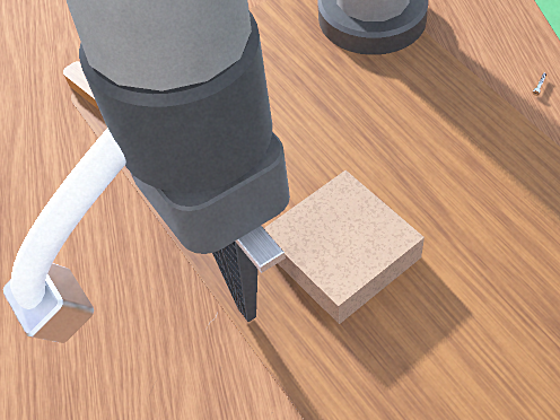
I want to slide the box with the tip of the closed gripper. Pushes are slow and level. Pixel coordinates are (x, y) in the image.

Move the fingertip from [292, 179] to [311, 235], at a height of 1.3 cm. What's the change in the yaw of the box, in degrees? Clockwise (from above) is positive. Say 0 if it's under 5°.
-15
